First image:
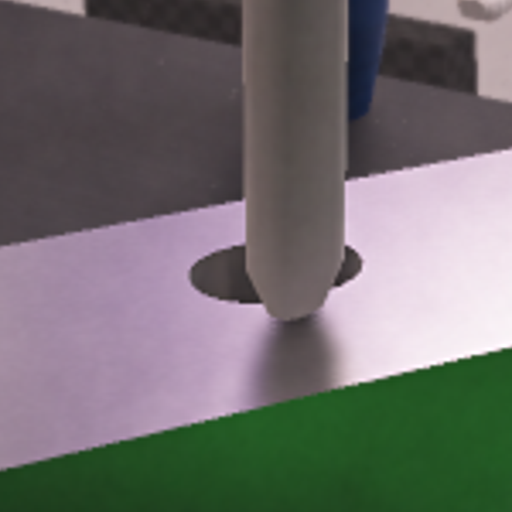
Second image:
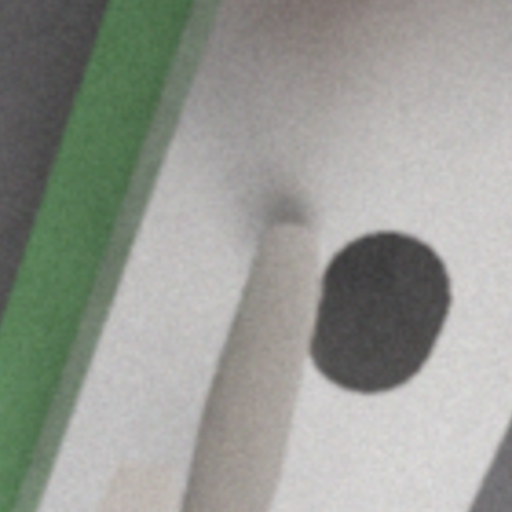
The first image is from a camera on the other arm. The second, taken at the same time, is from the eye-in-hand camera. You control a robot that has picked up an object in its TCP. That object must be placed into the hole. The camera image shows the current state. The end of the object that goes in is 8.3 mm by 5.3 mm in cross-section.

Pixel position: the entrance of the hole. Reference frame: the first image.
[276, 268]
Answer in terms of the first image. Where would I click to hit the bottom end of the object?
[295, 305]
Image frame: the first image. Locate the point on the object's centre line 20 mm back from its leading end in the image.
[295, 73]
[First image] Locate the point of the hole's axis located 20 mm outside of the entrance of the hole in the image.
[260, 37]
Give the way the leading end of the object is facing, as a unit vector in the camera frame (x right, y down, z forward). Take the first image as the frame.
[-0.11, 0.83, 0.55]
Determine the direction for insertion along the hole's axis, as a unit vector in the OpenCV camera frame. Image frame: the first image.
[-0.04, 0.87, 0.49]
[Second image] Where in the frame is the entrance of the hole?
[377, 314]
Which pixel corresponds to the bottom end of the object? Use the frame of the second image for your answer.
[291, 262]
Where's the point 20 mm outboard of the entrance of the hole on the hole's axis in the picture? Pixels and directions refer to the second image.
[393, 392]
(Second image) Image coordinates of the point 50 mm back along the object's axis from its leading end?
[233, 475]
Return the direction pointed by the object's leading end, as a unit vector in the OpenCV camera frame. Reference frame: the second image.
[0.12, -0.46, 0.88]
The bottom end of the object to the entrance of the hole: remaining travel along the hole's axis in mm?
0.8 mm
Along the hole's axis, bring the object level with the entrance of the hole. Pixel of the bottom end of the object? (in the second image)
[291, 259]
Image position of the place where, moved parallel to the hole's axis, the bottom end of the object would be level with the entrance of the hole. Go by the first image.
[296, 314]
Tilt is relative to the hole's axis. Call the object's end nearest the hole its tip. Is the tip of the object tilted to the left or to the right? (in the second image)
The tip is tilted to the right.
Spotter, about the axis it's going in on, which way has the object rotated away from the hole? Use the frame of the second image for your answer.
Counterclockwise
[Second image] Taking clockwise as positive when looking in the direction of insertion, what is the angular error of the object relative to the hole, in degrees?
-20°
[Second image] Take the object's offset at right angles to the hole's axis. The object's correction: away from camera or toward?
Away from the camera.
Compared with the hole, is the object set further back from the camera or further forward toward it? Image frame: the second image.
Further forward
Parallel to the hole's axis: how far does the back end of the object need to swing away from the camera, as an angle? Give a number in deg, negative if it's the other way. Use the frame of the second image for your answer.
1
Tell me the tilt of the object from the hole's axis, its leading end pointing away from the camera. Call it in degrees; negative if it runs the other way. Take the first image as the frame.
4
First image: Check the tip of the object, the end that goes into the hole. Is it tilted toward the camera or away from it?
Away from it
